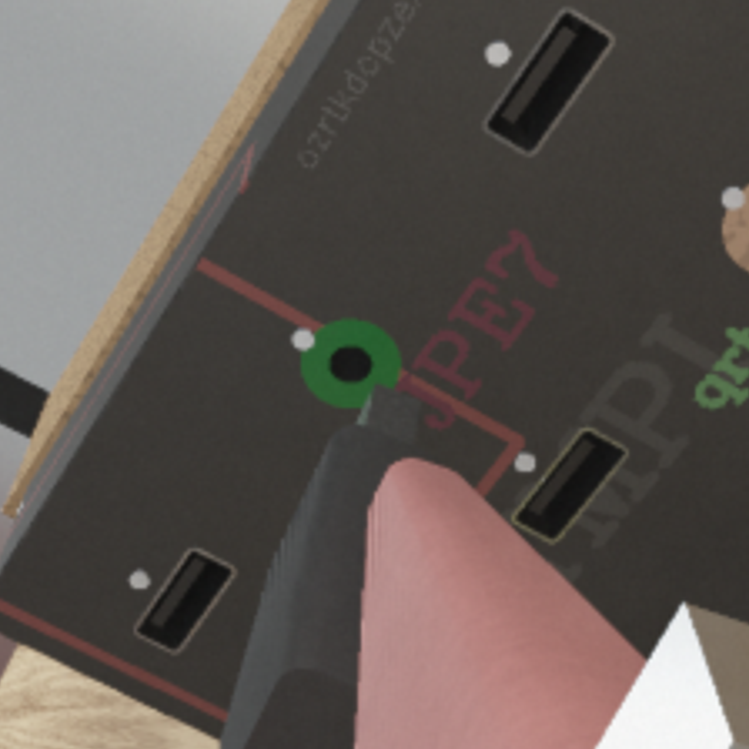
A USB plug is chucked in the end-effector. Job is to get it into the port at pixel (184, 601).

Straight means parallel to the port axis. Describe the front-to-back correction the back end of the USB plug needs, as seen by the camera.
Leaning toward the camera
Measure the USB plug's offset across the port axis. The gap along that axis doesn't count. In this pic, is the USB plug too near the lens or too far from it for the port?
Too near
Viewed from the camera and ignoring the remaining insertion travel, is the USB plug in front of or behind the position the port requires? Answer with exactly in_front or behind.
in_front
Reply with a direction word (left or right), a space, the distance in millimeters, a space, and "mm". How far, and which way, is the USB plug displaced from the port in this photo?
right 16.2 mm
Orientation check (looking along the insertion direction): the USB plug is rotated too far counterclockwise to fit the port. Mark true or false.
True
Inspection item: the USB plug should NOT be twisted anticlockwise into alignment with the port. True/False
True
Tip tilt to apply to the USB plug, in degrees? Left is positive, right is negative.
+6°
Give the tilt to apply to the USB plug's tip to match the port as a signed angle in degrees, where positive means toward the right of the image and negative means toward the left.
-6°
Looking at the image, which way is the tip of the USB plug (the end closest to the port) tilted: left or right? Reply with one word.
right
